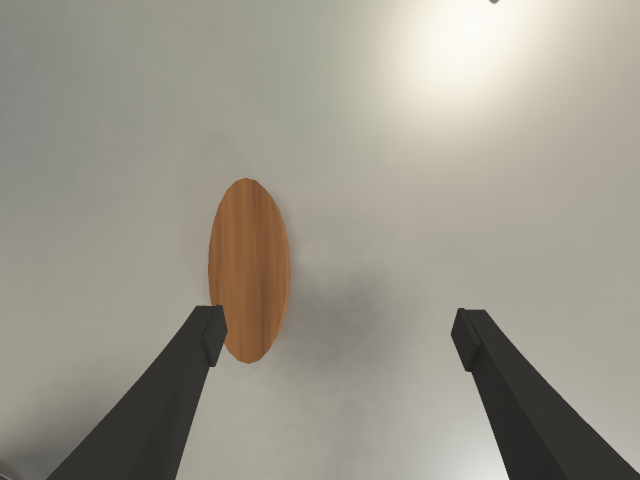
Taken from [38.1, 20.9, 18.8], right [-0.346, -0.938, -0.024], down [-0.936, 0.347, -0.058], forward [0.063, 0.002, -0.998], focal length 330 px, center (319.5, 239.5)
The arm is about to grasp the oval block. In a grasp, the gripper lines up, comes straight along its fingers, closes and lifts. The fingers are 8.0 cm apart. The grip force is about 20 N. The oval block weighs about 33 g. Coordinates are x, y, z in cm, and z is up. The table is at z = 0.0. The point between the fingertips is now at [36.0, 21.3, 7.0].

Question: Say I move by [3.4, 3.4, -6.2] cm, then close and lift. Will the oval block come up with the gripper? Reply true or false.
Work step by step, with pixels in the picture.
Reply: Open fingertips: [182, 259] and [328, 261]
Their height above the table: 0.9 cm
Way in: clear.
The fingers overlap it by 1.6 cm from their tips.
Width at the pads: 4.0 cm
Once gripped, the pads press on it head-on.
Weight: about 33 g
Center of mass: [251, 268]
The pads can hold that.
Answer: true
